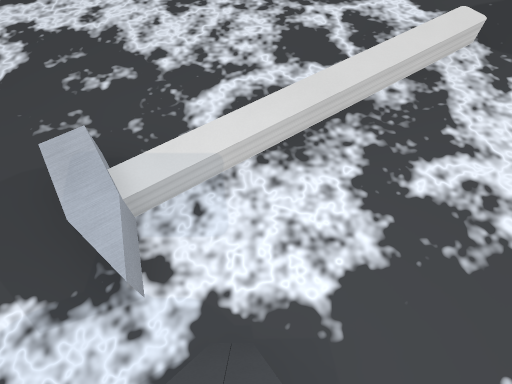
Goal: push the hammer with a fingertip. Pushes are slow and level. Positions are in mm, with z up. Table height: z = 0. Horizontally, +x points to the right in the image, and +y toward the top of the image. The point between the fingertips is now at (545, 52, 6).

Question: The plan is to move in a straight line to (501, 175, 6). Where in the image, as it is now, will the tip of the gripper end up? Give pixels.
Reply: (161, 102)

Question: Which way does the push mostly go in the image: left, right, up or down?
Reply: up

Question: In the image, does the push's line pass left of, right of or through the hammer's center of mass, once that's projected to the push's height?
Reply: Right of it

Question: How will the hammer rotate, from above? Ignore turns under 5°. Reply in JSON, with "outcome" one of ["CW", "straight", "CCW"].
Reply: {"outcome": "CCW"}

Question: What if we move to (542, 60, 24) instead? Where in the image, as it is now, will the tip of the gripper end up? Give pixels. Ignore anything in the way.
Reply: (219, 312)

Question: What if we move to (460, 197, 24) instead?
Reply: (83, 48)
